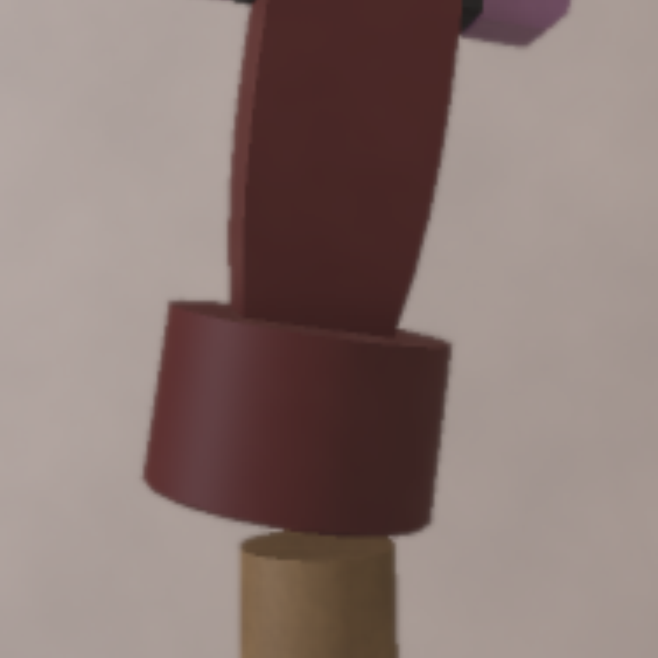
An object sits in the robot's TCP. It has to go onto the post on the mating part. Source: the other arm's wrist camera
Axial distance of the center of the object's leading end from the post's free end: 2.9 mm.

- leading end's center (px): [285, 500]
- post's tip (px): [317, 544]
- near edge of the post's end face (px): [318, 561]
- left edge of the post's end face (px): [239, 545]
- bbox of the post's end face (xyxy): [239, 529, 395, 561]
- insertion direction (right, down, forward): [0.01, 0.98, -0.19]
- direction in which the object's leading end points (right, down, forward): [-0.14, 0.98, -0.17]
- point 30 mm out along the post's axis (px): [309, 75]
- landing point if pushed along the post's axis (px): [286, 549]
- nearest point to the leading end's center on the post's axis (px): [316, 496]
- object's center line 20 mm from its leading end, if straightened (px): [282, 180]
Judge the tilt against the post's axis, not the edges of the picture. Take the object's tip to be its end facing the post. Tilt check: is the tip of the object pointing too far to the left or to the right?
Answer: left
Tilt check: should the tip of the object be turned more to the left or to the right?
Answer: right
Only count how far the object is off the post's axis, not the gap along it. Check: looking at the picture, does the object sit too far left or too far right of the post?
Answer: Too far left
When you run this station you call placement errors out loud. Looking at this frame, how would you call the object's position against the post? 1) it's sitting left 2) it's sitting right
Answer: 1
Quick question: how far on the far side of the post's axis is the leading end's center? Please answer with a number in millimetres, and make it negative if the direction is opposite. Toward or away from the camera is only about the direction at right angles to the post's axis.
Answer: -2
